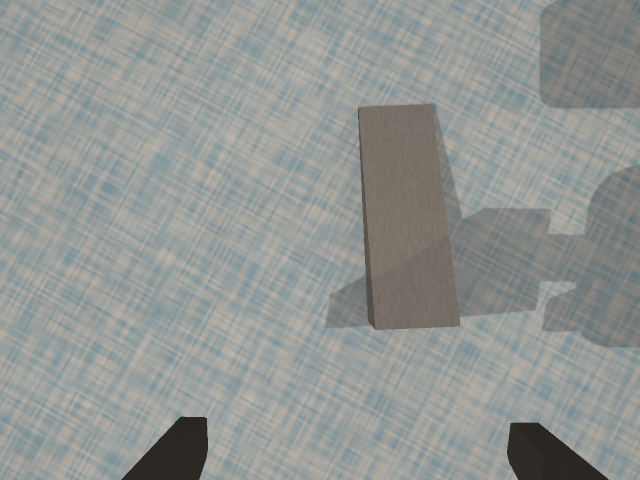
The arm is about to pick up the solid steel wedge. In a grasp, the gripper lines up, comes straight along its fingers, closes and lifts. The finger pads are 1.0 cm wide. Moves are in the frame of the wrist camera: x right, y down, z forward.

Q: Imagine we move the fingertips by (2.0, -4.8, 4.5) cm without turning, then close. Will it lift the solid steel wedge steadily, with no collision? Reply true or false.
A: true

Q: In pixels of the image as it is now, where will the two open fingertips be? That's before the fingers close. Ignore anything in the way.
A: (298, 238) and (507, 242)

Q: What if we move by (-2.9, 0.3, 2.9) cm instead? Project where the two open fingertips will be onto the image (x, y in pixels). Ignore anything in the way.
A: (142, 399) and (376, 403)

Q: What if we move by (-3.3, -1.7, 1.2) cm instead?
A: (98, 351) and (368, 355)
